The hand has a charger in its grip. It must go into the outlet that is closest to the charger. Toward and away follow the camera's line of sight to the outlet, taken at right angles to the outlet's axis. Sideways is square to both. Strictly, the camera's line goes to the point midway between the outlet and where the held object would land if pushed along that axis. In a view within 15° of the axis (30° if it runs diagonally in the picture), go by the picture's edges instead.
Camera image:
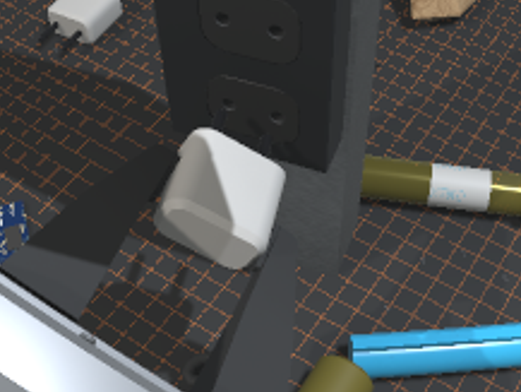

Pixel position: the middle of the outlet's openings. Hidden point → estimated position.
(252, 111)
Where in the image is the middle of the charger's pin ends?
(245, 124)
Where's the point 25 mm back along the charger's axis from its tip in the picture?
(228, 176)
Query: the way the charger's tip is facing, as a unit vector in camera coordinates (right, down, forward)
[0.21, -0.74, 0.64]
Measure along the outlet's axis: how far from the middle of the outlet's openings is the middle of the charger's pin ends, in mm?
7.3 mm
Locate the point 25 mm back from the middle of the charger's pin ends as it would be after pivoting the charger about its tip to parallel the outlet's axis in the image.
(217, 175)
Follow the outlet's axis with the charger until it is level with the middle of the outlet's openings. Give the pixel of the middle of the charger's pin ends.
(252, 110)
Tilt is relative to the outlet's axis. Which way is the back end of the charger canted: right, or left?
It's canted right.
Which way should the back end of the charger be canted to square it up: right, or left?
It should be canted left.
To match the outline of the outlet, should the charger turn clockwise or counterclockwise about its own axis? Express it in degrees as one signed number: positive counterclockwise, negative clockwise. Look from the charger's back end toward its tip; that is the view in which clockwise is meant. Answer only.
30
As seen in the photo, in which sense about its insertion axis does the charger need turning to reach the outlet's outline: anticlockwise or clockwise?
anticlockwise
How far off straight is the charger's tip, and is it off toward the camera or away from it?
5°, away from the camera
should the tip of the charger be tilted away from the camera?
no
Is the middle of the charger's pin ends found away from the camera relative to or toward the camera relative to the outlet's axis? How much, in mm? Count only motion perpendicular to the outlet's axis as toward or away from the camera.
Toward, 0.1 mm
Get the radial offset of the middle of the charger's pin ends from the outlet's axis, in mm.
0.1 mm
